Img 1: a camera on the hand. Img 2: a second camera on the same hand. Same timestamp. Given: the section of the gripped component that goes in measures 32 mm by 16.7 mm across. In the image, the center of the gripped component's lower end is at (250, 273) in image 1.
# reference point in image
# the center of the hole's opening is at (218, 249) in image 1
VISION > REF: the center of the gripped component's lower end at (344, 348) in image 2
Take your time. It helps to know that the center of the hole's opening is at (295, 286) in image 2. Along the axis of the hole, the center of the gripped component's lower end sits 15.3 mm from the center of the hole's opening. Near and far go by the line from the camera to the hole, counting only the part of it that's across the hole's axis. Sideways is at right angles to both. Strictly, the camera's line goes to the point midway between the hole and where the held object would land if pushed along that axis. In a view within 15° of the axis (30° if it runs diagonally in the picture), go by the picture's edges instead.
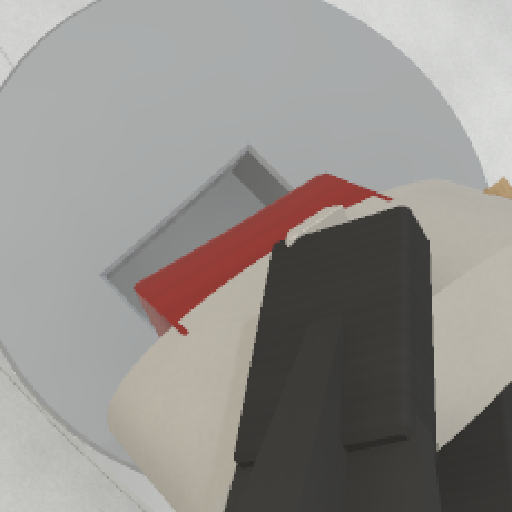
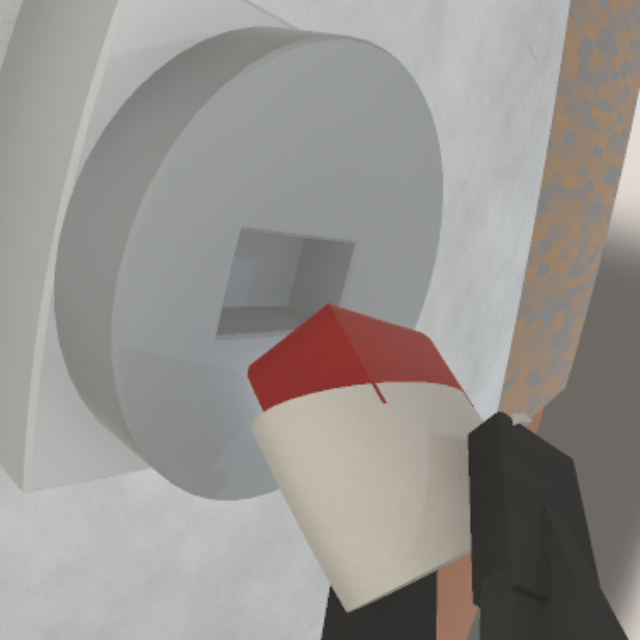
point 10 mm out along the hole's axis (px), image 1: (232, 236)
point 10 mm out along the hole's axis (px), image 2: (339, 305)
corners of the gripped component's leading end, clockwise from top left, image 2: (248, 366), (328, 303), (422, 332), (356, 382)
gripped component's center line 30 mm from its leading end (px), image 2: (440, 514)
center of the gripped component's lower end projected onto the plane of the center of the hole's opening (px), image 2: (273, 315)
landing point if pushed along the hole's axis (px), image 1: (226, 290)

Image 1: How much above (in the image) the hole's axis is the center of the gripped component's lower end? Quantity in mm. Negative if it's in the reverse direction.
-6

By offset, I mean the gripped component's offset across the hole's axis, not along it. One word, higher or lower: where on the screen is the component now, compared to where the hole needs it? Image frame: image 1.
lower

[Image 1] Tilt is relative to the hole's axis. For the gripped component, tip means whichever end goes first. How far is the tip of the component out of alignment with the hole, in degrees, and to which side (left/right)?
20.3 degrees, left

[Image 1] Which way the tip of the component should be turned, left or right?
It should be turned to the right.

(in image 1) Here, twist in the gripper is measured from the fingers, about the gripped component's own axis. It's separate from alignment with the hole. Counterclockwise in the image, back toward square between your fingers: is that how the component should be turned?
Yes

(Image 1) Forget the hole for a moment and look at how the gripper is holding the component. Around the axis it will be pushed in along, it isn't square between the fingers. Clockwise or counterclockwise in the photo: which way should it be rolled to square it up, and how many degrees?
counterclockwise, 11.0 degrees

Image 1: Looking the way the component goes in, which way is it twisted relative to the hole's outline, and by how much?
Clockwise, 11.0°

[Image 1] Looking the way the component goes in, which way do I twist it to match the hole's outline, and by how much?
Counterclockwise, 11.0°

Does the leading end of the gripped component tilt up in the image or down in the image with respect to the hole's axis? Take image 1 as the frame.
up

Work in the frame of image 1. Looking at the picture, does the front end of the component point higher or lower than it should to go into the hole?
higher

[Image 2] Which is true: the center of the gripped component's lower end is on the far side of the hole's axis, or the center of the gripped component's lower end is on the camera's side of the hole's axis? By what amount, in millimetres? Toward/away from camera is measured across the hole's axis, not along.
camera's side, 2 mm

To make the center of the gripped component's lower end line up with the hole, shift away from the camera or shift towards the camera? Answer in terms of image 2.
away
